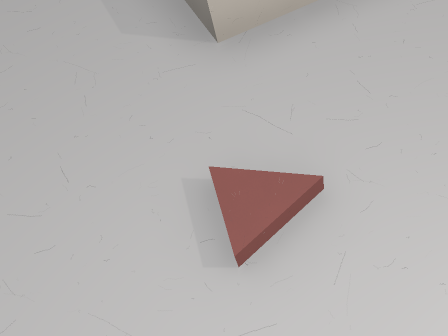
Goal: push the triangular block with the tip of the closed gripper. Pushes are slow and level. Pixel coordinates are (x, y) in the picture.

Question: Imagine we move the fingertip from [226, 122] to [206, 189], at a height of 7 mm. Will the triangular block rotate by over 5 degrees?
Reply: Yes
